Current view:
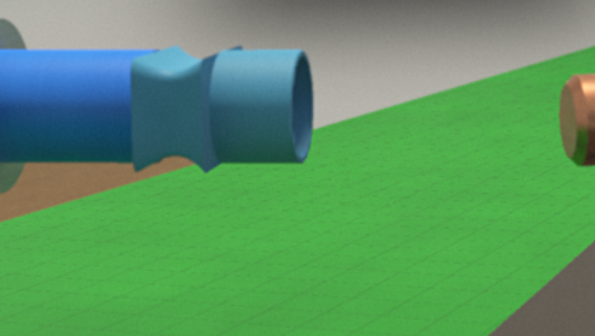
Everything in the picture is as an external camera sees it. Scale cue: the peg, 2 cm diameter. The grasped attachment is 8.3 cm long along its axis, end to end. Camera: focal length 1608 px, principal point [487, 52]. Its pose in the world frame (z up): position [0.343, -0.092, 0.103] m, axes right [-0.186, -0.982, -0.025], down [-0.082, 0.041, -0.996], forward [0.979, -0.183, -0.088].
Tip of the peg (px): [567, 121]
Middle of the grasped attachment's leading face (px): [302, 106]
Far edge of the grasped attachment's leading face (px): [314, 107]
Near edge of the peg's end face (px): [576, 121]
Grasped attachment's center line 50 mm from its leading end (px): [73, 106]
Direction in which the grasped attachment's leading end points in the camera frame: [1.00, 0.00, -0.09]
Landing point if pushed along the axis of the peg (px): [564, 94]
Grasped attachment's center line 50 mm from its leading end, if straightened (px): [59, 118]

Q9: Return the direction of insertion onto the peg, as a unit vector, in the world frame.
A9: [0.00, -1.00, 0.00]

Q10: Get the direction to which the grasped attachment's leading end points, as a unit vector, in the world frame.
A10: [-0.27, -0.96, -0.02]

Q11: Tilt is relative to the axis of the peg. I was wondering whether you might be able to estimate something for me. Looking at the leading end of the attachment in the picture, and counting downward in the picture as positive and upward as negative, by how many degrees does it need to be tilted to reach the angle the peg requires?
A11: -3°

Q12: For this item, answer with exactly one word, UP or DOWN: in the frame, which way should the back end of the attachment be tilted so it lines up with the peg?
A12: DOWN

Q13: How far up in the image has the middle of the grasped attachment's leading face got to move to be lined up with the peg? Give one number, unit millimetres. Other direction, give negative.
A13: -5.8

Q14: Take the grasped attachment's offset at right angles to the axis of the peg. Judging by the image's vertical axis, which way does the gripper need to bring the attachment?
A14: Down

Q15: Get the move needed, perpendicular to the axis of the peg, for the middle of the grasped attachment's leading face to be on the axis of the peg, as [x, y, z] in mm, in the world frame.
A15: [-2.7, 0.0, -5.5]

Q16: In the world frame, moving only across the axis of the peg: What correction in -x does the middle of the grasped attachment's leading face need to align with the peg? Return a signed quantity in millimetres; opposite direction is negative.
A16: 2.7

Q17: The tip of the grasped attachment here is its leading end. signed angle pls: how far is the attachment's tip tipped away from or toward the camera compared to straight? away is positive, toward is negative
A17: -16°

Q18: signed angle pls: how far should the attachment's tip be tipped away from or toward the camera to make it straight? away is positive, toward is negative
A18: +16°
